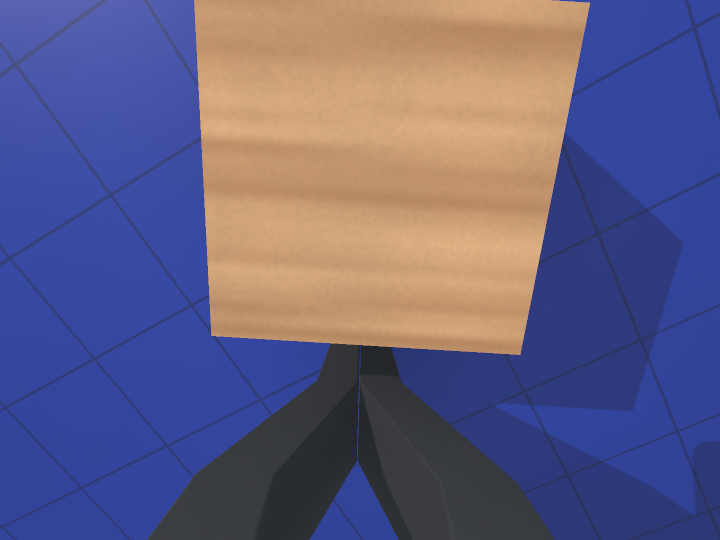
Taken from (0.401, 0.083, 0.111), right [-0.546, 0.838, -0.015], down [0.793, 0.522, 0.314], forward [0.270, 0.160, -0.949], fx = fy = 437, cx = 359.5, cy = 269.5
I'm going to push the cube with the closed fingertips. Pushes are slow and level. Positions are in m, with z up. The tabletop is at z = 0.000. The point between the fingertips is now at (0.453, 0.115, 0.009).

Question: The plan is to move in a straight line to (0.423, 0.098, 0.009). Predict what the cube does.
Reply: It slides along with almost no turn.

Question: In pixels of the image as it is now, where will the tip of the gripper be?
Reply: (368, 243)

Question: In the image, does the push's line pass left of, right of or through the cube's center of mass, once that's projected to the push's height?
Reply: Through it
